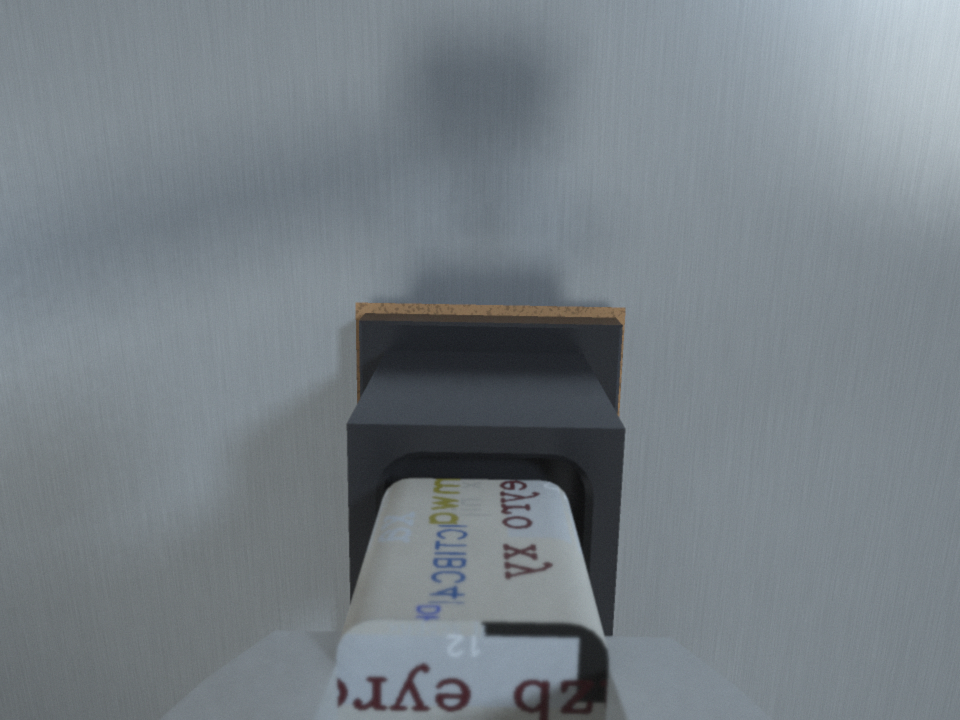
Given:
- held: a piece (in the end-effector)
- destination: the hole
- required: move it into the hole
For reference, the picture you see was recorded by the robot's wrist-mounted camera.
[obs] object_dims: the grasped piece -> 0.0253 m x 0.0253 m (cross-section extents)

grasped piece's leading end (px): [474, 566]
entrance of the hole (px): [483, 554]
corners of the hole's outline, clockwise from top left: [382, 457], [588, 461], [578, 645], [384, 642]
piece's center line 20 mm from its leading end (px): [472, 649]
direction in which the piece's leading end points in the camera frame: [0.00, -0.23, 0.97]
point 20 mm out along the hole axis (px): [483, 633]
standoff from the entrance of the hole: 3.0 mm
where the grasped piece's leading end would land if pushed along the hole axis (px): [474, 555]
